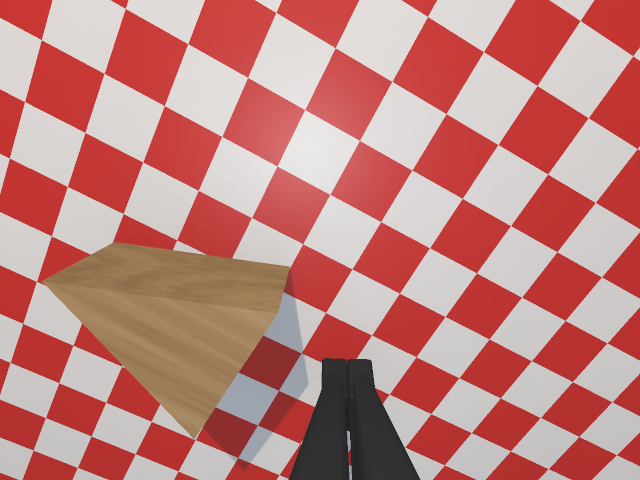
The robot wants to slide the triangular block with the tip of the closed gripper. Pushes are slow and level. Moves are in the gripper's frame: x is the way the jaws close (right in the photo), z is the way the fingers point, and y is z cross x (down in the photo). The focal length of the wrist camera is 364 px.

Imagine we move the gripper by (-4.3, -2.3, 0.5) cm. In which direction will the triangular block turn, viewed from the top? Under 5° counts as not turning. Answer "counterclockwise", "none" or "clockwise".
none

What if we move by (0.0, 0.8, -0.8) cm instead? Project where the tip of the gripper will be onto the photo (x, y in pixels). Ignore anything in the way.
(345, 407)

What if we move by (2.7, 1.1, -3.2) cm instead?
(427, 477)

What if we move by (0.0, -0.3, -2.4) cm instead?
(349, 427)

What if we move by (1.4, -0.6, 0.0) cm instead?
(383, 367)

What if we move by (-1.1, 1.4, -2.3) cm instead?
(315, 452)
